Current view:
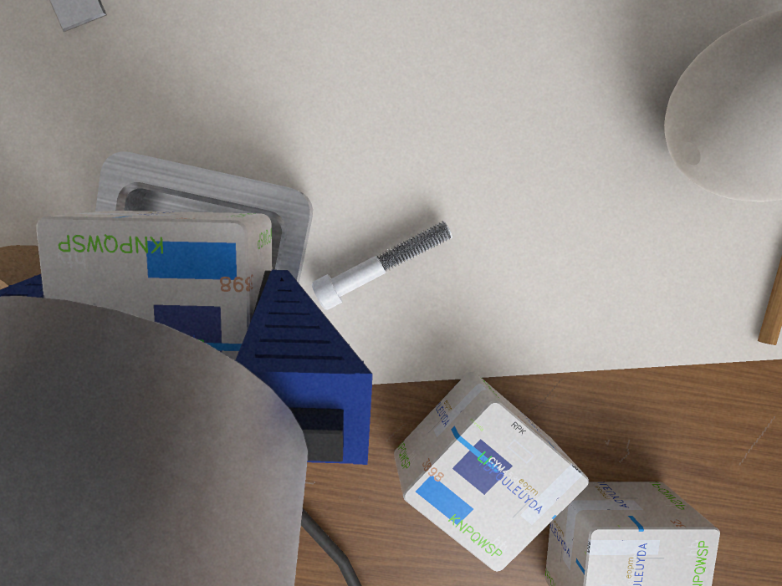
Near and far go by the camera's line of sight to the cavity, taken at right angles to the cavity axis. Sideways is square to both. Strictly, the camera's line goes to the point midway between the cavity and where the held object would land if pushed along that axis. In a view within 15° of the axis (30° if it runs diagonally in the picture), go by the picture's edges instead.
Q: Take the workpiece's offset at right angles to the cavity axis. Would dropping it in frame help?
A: No

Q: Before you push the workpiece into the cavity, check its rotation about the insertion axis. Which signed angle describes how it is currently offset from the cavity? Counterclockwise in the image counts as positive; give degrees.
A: +11°

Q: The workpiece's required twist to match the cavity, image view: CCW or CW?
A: CW

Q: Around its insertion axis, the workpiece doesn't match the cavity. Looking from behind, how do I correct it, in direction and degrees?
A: Clockwise by 11°

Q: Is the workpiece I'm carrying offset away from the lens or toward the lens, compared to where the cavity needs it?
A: It's offset toward the lens.

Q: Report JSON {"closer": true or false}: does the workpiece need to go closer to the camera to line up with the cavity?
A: {"closer": false}

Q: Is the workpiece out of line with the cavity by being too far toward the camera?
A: Yes

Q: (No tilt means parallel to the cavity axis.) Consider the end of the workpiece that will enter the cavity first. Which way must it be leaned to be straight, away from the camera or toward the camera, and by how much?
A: Away from the camera, 3°

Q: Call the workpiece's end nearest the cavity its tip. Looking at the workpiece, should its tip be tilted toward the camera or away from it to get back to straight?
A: away

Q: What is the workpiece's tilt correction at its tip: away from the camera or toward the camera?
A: The tip needs 3° away from the camera.
